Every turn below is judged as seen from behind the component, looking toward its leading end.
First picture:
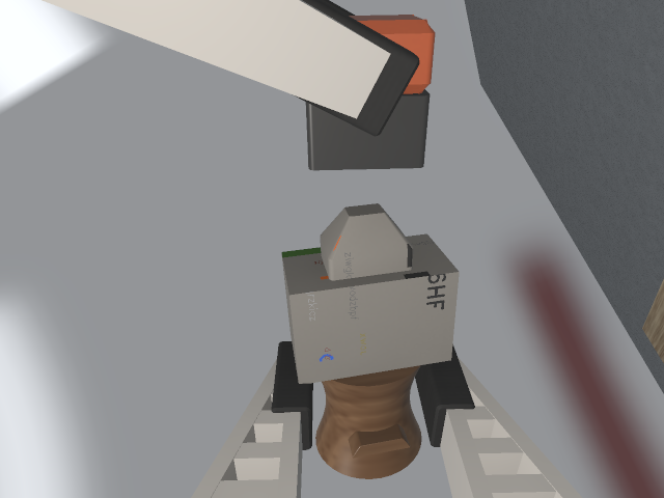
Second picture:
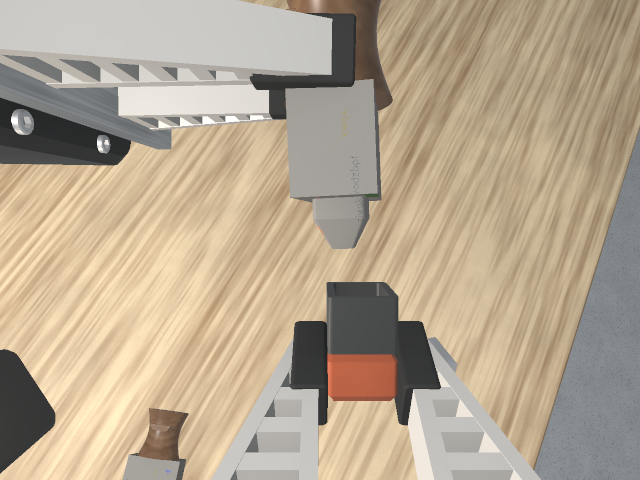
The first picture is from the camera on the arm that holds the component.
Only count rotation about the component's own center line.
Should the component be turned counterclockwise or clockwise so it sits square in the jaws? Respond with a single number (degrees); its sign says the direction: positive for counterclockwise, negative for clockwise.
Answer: 9
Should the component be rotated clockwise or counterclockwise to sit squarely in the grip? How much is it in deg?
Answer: Counterclockwise, 9°
